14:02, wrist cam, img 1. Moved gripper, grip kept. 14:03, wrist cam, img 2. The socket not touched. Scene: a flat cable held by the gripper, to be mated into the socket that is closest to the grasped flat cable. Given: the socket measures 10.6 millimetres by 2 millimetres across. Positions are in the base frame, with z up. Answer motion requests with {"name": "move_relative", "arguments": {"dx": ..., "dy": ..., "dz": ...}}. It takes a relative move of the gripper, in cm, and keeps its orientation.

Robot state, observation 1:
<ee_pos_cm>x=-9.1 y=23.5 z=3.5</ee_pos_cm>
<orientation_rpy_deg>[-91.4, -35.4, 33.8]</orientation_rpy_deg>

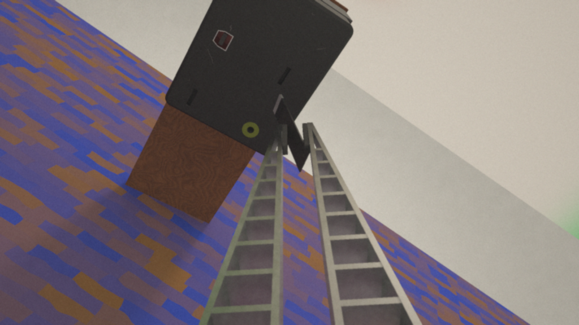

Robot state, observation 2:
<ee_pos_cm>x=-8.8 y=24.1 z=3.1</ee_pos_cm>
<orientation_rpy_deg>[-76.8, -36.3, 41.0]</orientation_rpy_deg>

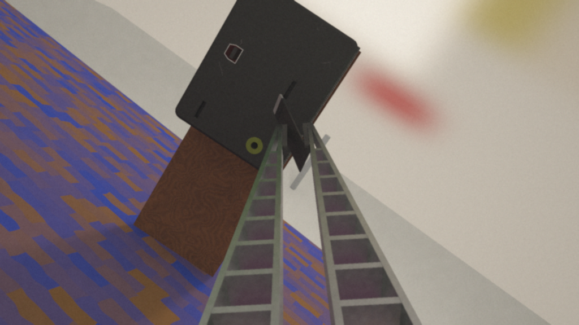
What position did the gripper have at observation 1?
x=-9.1 y=23.5 z=3.5
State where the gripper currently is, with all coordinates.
x=-8.8 y=24.1 z=3.1
